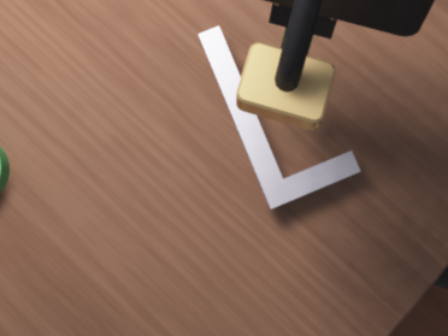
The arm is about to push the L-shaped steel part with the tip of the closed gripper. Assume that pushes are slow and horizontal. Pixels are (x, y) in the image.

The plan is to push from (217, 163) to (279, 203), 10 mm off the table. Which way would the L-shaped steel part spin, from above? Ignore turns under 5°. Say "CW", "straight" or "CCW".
CCW
